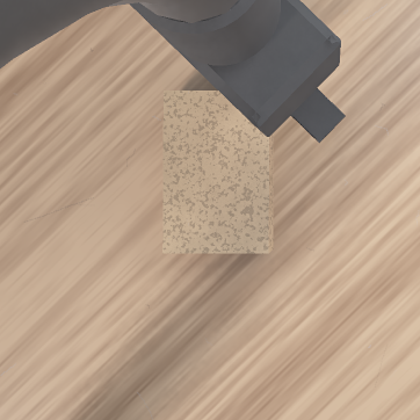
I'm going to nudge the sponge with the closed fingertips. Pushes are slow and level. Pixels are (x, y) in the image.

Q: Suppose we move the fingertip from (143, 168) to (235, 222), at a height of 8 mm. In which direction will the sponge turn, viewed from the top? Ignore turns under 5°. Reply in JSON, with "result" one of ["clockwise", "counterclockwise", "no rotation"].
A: {"result": "counterclockwise"}
